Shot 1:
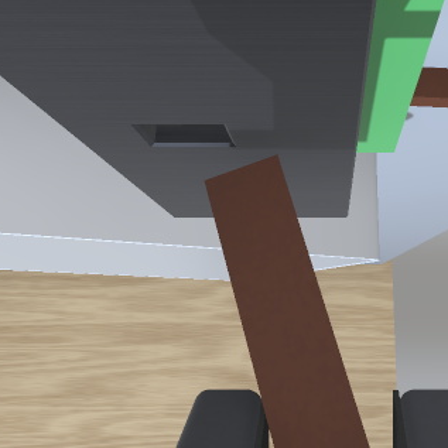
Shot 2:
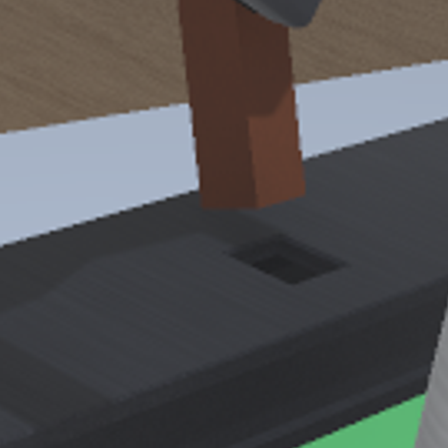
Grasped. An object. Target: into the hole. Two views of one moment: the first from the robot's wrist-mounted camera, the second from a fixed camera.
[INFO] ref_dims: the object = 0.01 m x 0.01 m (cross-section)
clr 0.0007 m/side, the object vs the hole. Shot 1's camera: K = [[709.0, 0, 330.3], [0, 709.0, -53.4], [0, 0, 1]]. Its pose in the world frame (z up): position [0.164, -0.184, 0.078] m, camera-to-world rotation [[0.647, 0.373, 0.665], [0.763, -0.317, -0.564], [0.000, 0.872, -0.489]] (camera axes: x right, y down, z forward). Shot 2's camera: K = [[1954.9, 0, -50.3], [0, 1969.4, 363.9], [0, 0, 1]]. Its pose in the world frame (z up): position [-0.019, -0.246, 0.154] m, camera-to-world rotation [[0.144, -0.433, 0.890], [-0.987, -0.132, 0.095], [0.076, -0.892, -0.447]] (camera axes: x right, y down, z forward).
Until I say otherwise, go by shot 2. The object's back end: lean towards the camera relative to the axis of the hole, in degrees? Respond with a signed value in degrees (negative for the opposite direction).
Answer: -13

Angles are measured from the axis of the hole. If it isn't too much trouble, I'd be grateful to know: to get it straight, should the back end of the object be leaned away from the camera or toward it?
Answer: Toward

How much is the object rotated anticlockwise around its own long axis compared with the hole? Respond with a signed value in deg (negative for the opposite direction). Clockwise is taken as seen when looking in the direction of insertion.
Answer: 0

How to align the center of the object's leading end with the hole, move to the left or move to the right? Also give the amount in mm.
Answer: 5.4 mm right

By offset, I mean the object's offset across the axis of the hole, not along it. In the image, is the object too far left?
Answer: Yes

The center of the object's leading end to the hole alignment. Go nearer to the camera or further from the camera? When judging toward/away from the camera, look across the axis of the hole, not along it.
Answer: Nearer

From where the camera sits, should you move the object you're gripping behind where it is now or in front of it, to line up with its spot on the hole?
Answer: In front

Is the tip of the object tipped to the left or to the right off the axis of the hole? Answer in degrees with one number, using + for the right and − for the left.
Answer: 15

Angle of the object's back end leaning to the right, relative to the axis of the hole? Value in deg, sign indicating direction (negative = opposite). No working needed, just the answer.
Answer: -15

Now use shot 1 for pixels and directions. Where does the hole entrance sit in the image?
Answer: (186, 136)

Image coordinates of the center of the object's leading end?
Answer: (245, 174)

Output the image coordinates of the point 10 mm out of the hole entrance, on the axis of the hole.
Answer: (178, 212)

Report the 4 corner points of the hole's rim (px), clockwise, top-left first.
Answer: (135, 125), (222, 125), (232, 146), (154, 146)

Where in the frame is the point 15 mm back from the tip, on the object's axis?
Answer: (278, 288)

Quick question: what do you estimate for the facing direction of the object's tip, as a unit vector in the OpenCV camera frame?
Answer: [-0.34, -0.83, 0.45]

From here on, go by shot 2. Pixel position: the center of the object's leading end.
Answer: (253, 201)

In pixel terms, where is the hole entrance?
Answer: (285, 258)

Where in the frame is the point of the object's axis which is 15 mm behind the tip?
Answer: (241, 91)

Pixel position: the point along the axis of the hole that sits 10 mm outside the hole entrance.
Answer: (297, 188)

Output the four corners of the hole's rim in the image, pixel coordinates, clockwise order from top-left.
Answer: (225, 252), (280, 235), (346, 264), (291, 282)

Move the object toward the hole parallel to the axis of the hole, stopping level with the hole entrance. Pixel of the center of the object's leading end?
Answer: (248, 234)

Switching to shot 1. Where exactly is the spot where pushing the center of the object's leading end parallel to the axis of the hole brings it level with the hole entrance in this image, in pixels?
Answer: (247, 139)

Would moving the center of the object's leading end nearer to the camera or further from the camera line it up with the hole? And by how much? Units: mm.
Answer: 0.6 mm nearer
